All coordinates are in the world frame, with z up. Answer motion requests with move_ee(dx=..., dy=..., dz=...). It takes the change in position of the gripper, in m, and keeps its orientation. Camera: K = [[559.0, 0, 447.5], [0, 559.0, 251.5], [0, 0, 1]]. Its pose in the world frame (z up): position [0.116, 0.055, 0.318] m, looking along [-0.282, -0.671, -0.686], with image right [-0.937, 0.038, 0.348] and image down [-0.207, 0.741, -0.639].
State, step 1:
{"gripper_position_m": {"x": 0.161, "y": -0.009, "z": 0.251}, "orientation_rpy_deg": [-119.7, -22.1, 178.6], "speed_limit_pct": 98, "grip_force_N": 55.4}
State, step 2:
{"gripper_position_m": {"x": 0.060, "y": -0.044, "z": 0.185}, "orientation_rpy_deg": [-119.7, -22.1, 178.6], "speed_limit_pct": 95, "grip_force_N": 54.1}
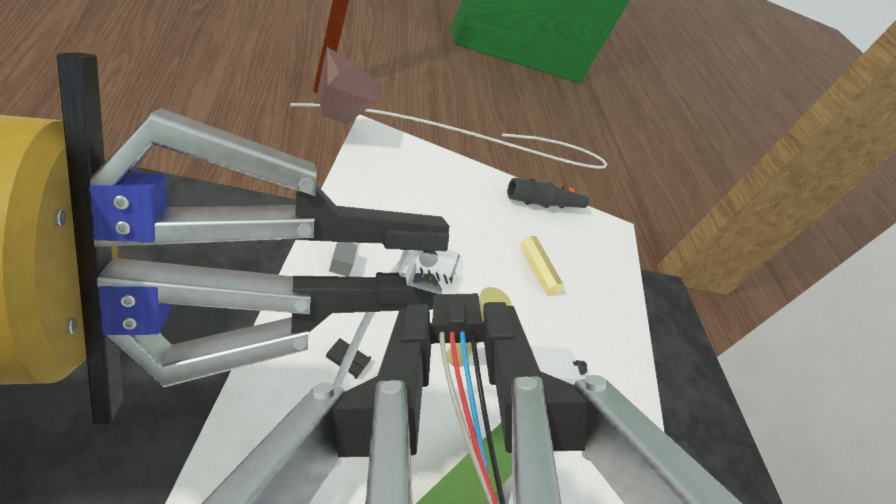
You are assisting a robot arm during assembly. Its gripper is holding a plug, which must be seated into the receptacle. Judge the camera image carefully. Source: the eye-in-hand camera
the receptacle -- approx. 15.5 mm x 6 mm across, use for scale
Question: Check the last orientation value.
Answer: [-119.7, -22.1, 178.6]
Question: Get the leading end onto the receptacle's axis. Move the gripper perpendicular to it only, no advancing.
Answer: move_ee(dx=0.007, dy=-0.002, dz=0.002)
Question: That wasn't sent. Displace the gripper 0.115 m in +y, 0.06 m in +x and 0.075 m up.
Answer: move_ee(dx=0.060, dy=0.115, dz=0.075)
